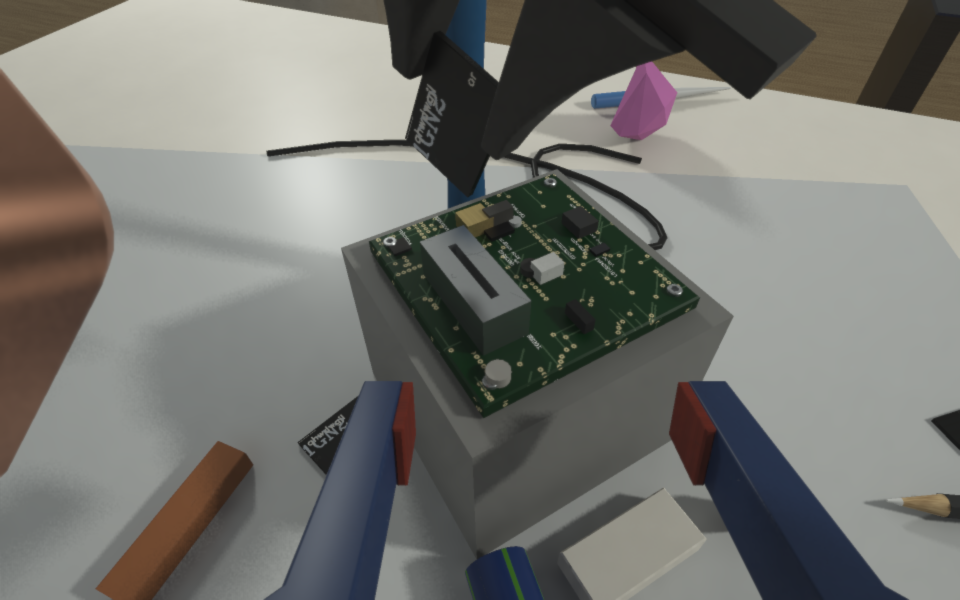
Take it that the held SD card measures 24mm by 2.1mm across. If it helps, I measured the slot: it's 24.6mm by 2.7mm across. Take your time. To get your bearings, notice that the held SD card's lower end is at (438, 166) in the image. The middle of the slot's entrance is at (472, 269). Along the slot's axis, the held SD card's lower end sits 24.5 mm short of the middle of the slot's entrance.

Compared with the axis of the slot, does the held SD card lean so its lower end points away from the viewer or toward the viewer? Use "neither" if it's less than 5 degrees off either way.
away
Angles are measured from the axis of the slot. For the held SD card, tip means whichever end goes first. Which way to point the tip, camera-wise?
Toward the camera.
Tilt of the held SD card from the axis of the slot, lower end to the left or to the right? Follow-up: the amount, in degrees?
left, 18 degrees
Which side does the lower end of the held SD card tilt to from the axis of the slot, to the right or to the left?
left
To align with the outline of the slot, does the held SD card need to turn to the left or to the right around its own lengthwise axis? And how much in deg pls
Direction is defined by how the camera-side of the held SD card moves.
left, 19 degrees
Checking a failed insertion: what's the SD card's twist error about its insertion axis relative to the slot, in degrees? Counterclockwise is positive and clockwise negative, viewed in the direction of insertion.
19°
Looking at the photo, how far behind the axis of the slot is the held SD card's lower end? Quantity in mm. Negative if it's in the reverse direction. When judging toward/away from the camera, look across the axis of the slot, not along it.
14.5
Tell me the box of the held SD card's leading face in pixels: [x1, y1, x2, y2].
[404, 136, 472, 198]
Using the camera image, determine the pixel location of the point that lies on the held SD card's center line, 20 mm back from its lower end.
(459, 107)
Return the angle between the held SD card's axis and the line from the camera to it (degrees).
47 degrees
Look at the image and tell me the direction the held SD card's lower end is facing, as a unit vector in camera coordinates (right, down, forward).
[-0.31, 0.51, 0.80]
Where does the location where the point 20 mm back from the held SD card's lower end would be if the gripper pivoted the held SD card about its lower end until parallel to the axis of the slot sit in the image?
(432, 95)
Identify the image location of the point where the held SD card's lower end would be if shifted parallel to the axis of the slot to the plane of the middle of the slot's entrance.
(443, 237)
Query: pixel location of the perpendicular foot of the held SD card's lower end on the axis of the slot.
(470, 198)
